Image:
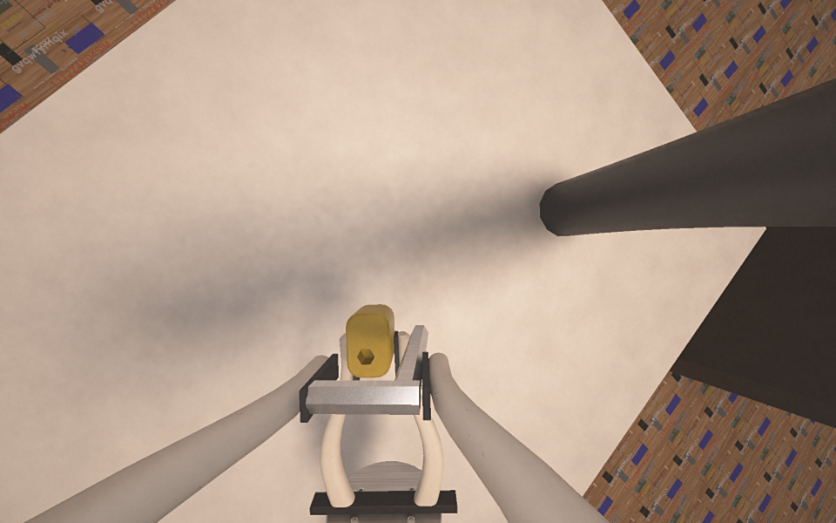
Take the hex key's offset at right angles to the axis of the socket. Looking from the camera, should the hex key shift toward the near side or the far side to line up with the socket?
Far side

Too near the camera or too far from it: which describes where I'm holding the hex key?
Too near the camera.

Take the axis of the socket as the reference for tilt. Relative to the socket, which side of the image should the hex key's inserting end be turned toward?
Left

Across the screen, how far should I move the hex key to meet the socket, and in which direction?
21.5 mm to the left
